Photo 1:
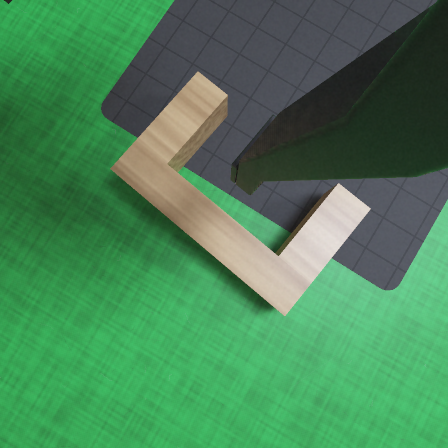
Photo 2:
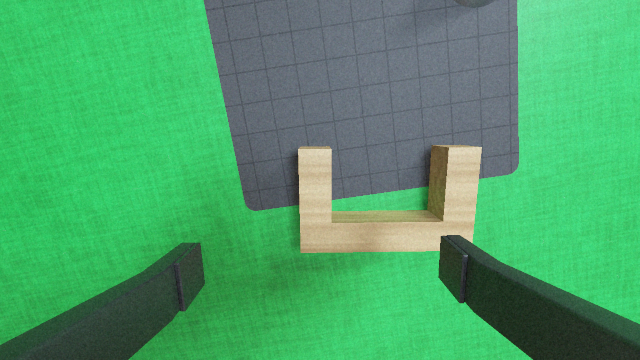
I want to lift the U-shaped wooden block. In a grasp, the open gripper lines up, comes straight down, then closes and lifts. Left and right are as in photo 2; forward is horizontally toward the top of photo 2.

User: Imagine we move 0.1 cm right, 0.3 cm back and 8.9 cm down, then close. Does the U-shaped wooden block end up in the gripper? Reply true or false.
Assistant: false

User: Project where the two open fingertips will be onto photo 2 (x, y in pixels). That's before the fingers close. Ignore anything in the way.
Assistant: (251, 211) and (389, 207)
